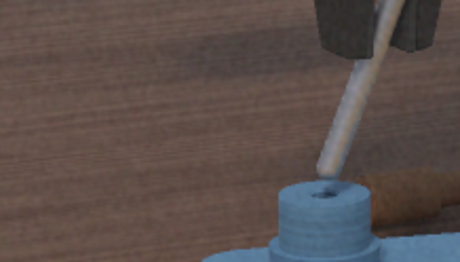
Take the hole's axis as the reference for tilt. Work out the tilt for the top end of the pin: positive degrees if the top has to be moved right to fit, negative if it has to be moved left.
-21°
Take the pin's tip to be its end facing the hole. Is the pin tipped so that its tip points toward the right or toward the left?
Its tip points toward the left.
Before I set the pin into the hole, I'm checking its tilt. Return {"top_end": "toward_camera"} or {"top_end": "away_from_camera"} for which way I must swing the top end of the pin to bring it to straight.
{"top_end": "toward_camera"}
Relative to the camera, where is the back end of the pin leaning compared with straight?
Away from the camera
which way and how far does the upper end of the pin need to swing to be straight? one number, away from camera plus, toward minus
-7°
